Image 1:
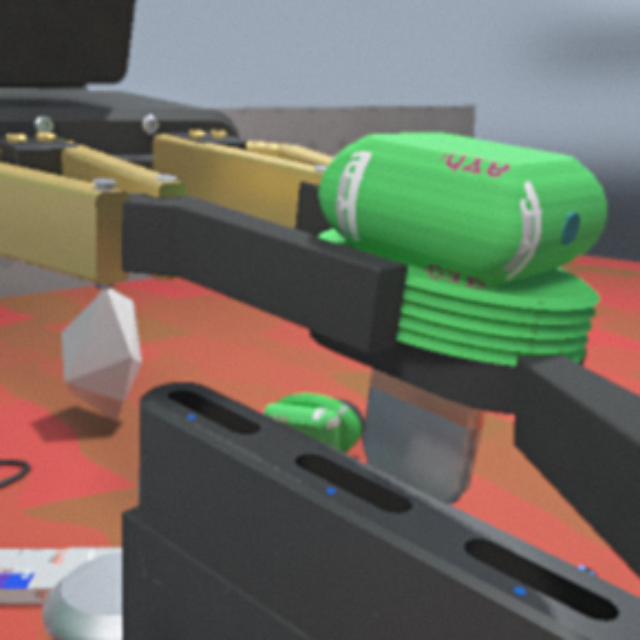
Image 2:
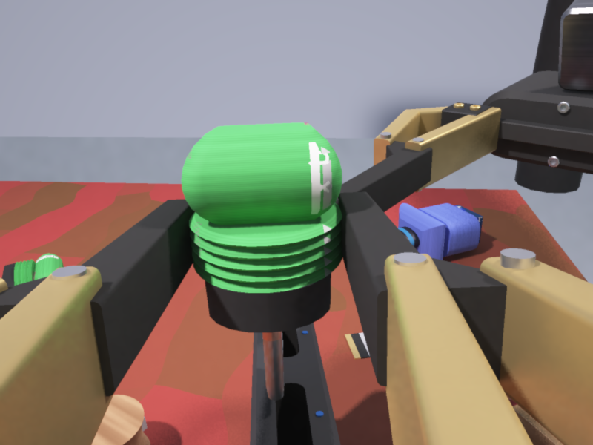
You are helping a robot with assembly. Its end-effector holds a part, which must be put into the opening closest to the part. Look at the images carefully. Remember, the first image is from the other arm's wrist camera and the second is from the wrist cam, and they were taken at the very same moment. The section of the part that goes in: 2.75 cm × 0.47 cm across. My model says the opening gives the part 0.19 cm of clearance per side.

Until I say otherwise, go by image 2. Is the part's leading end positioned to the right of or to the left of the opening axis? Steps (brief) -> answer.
Tip at (275, 375), opening at (292, 416)
Gap along the axis ≈ 4.6 mm
Pushed straight in, it lands at (276, 390)
Its miss has a component of 14.5 px to the left
Scale that way ≈ 3.68 px/mm
Offset = 14.5 / 3.68 = 3.9 mm
Answer: left
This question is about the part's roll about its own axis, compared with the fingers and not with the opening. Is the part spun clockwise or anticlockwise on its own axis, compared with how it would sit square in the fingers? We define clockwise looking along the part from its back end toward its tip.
anticlockwise
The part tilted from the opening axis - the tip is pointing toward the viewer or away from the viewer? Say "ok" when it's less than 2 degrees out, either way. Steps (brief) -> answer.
Tip at (275, 375)
50 mm back along its center line: (265, 202)
If it were straight, that would be at (265, 202)
The difference has a component of 0.1 px away from the viewer
At about 0.85 px/mm, that's 0.1 / 0.85 = 0.1 mm
Its back end leans asin(0.1 / 50) = 0° that way
Answer: ok
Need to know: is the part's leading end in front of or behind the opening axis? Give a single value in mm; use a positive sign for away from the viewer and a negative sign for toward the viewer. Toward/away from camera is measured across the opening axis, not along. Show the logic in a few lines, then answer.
Image 2: tip at (275, 375), opening at (292, 416)
Image 1: tip at (410, 480), opening at (351, 481)
Let g be the gap along the axis, d the offset away from image 2's camera, and s the offset to the right in image 2
s ≈ -3.9 mm
In image 2 it looks 11.0 mm out along the axis: 0.81 g + 0.59 d + 0.01 s = 11.0
In image 1 it looks 2.1 mm out along the axis: 0.88 g - 0.28 d - 0.39 s = 2.1
Solving: g = 4.6 mm, d = 12.4 mm
Answer: 12.4
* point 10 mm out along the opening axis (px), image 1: (357, 441)
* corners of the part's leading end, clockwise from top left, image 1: (364, 462), (375, 457), (459, 499), (448, 506)
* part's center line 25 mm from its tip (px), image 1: (429, 372)
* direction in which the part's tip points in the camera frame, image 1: [-0.08, 0.90, 0.44]
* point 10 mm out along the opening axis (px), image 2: (290, 383)
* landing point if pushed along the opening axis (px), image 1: (407, 499)
